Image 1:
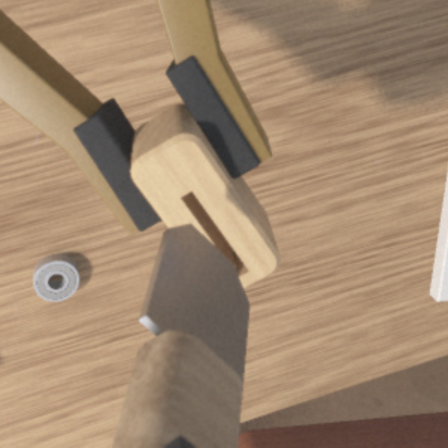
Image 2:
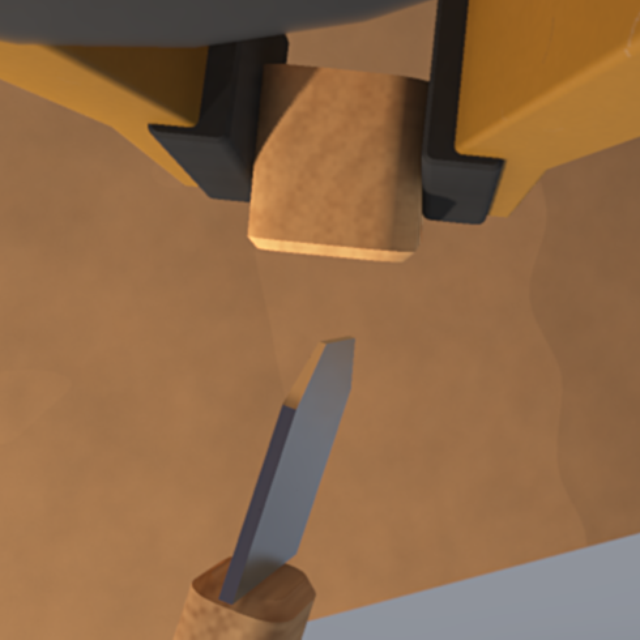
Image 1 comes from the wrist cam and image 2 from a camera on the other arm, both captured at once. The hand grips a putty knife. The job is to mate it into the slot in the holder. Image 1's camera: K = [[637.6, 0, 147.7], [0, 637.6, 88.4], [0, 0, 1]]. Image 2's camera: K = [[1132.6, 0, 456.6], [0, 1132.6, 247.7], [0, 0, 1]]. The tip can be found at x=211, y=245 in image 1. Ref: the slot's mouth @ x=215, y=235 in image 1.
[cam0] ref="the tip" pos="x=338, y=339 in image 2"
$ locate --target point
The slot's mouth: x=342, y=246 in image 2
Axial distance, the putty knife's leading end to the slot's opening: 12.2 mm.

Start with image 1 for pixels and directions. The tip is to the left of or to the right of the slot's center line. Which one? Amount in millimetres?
1.3 mm left

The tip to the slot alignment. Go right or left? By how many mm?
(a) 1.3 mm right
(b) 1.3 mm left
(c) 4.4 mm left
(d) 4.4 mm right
a

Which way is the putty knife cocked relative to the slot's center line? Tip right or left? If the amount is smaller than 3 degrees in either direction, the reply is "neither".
right

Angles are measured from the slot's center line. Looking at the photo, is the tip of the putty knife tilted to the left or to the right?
To the right.

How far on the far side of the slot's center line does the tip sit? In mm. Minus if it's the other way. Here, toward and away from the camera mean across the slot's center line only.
-5.5

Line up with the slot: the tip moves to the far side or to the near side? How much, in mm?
5.5 mm to the far side

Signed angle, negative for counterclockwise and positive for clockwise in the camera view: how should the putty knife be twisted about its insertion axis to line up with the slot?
11°

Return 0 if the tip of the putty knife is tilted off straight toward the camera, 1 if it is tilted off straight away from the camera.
0

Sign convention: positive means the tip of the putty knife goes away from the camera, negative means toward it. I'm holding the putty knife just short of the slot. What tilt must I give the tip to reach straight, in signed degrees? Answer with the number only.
5

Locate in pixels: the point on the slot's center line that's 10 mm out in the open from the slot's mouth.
x=219, y=258

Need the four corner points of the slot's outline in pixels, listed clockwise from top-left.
x=180, y=197, x=192, y=190, x=249, y=271, x=237, y=277

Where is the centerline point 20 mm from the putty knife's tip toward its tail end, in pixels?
x=200, y=309

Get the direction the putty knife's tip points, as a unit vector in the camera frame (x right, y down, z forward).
[0.20, -0.44, 0.88]

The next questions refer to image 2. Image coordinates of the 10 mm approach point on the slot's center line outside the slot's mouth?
x=335, y=318

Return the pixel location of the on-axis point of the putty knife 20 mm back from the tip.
x=291, y=480

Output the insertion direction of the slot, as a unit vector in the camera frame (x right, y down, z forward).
[0.10, -0.99, -0.04]

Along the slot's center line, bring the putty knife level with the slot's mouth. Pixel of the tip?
x=346, y=248

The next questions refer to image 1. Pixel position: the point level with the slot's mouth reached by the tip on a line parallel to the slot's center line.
x=207, y=217
